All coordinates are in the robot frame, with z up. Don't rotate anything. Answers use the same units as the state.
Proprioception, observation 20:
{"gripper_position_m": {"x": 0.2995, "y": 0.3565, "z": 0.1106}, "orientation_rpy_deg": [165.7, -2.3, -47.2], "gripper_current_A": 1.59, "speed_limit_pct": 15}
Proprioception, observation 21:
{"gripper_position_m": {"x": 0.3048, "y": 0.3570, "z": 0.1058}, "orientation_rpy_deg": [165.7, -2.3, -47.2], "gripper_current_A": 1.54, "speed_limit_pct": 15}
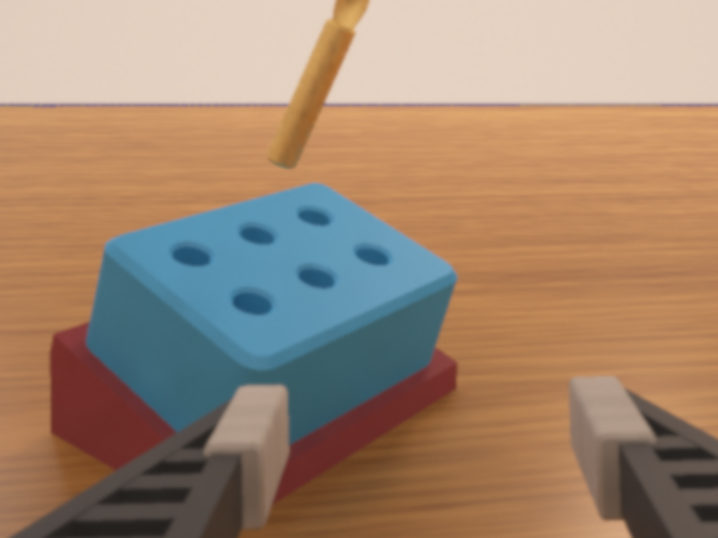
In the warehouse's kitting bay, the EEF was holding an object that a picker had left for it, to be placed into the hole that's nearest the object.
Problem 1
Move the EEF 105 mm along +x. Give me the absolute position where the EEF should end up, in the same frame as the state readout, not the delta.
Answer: {"x": 0.4098, "y": 0.3570, "z": 0.1058}
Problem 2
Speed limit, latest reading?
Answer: 15%
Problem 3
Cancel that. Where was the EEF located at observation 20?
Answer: {"x": 0.2995, "y": 0.3565, "z": 0.1106}
